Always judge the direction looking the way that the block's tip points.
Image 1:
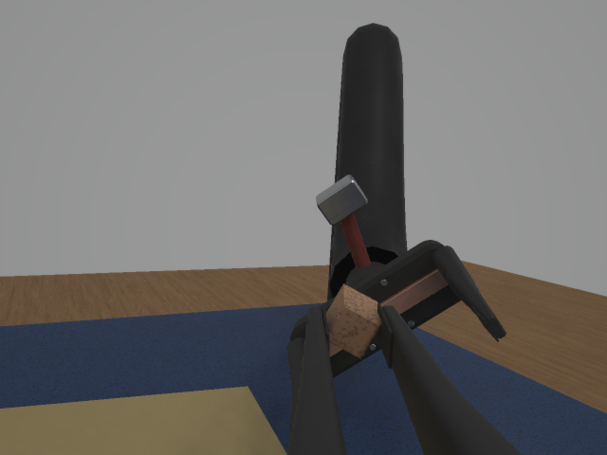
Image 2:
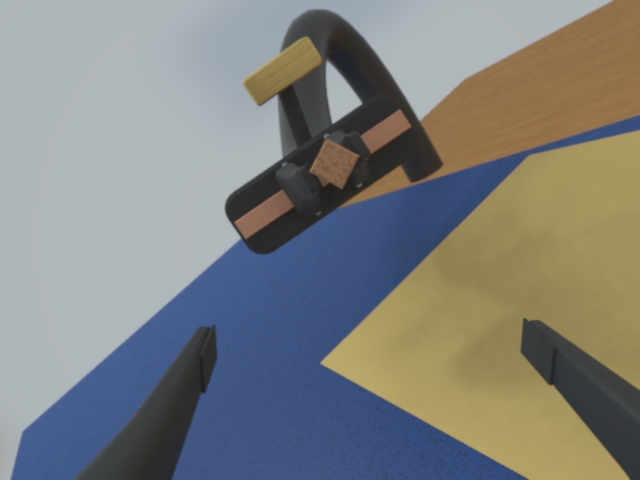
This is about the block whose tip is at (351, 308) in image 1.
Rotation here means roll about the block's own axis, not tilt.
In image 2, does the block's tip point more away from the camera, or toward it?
toward

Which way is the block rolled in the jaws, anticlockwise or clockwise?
clockwise

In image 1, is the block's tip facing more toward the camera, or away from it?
away

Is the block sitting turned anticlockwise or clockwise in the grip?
clockwise
